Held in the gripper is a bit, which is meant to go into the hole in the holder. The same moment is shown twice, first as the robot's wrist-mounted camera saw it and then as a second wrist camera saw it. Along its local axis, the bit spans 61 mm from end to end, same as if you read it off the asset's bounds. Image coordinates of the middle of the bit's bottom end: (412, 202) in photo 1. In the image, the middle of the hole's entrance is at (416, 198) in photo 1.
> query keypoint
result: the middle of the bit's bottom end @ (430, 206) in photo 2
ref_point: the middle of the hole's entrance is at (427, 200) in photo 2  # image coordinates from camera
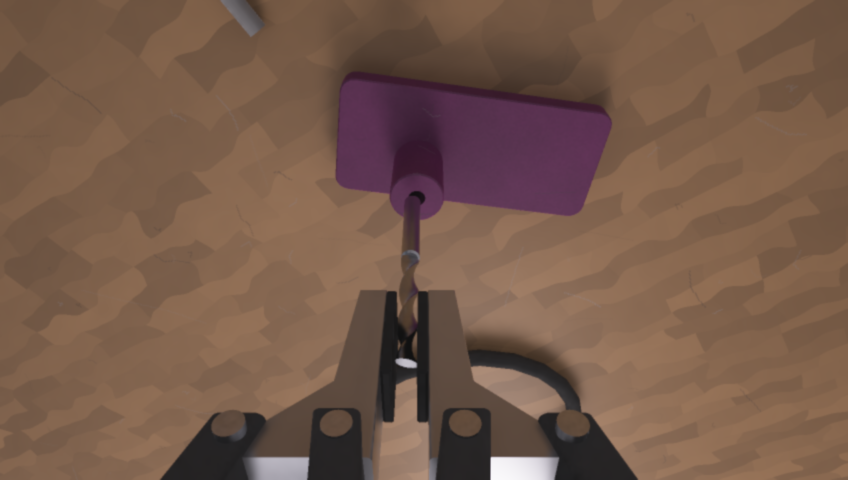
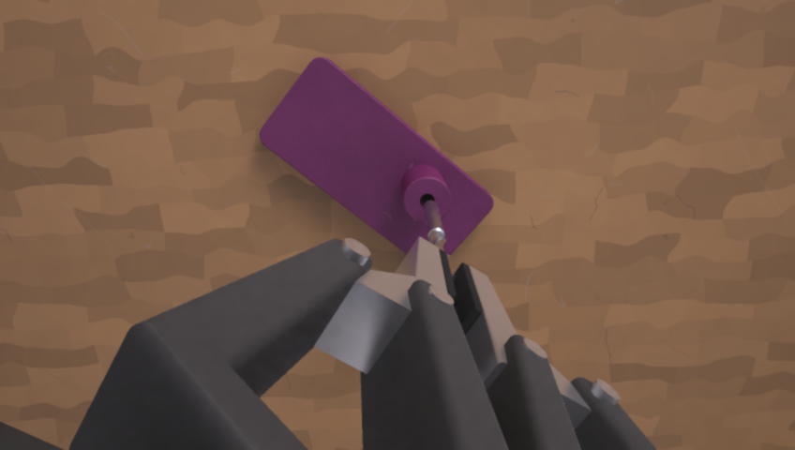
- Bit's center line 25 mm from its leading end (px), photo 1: (410, 252)
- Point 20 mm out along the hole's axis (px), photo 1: (415, 238)
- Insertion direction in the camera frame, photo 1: [0.01, -0.58, 0.82]
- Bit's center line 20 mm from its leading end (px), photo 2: (434, 227)
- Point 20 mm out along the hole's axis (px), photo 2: (433, 218)
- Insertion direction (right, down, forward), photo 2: [-0.03, -0.30, 0.95]
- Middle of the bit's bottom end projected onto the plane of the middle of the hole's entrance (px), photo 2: (429, 204)
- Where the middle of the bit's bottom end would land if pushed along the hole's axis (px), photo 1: (412, 196)
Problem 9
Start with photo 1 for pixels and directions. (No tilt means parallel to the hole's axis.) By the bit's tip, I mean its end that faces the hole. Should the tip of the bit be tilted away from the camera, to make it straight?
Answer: No
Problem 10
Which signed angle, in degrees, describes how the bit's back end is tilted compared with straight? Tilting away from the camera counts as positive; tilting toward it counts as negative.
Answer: -2°
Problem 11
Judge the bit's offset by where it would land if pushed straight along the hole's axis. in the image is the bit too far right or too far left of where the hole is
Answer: too far left
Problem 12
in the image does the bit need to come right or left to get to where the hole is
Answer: right
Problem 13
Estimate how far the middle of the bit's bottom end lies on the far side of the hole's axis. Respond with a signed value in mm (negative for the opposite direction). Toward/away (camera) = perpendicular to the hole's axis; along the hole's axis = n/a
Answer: -0.5
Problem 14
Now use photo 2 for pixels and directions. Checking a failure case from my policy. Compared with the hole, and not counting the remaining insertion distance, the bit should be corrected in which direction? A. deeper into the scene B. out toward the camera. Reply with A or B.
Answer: B
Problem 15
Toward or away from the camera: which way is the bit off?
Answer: Away from the camera
